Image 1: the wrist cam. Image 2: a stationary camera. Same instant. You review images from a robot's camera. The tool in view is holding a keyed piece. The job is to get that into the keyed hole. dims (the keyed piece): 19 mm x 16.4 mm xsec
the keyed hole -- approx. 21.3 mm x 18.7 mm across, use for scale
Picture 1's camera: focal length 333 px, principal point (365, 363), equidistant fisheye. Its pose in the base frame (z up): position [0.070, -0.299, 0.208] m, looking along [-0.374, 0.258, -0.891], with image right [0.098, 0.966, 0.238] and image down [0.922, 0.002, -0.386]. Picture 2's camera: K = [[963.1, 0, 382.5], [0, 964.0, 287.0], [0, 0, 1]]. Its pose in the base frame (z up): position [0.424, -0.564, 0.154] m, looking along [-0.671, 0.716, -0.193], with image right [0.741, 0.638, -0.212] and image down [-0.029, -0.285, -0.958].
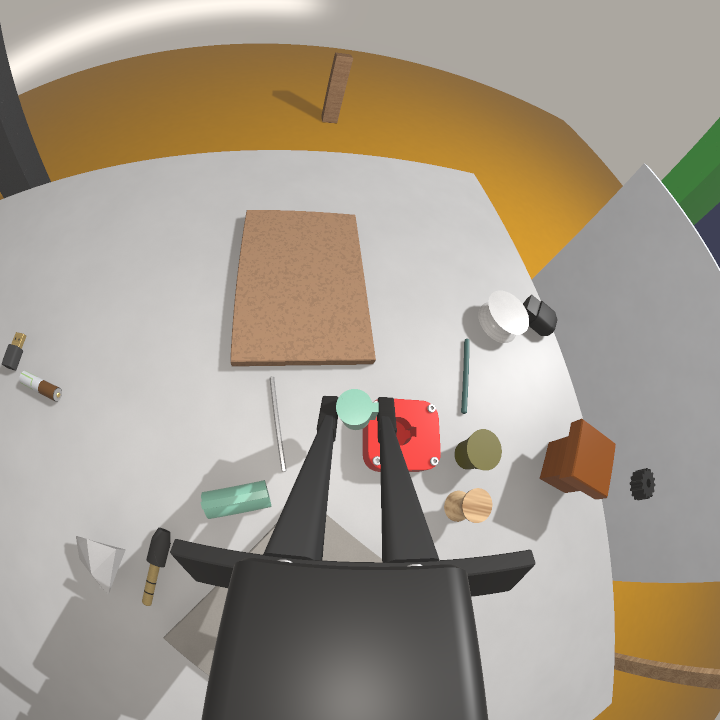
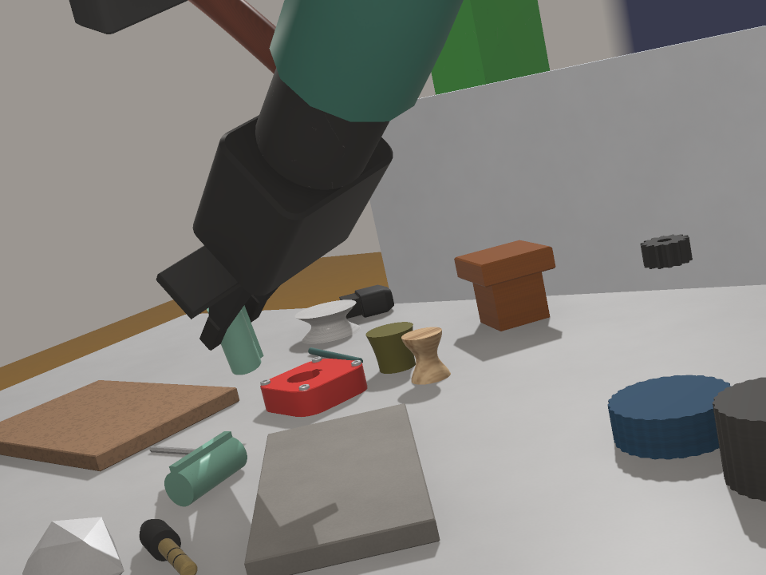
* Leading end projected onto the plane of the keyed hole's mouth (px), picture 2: (254, 396)
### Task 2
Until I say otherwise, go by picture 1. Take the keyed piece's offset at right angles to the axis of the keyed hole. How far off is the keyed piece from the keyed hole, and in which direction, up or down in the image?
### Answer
3.9 mm up
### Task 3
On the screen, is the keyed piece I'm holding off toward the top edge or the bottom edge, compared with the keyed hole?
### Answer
top
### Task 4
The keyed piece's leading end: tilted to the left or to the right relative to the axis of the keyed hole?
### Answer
Right
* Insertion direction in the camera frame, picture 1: [-0.24, 0.39, 0.89]
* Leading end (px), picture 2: (246, 366)
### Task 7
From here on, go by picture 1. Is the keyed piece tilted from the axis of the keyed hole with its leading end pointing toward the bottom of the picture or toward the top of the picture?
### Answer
Up
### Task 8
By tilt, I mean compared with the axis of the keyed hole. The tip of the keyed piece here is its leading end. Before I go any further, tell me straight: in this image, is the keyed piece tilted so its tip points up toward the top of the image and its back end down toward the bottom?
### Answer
Yes
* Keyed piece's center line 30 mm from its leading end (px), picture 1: (354, 409)
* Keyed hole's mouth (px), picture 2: (303, 376)
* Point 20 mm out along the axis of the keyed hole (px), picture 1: (410, 424)
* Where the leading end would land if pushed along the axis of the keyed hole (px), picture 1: (350, 422)
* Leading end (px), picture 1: (355, 415)
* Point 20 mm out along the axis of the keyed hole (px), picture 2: (294, 342)
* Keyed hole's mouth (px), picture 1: (398, 431)
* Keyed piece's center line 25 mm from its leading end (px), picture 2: (230, 326)
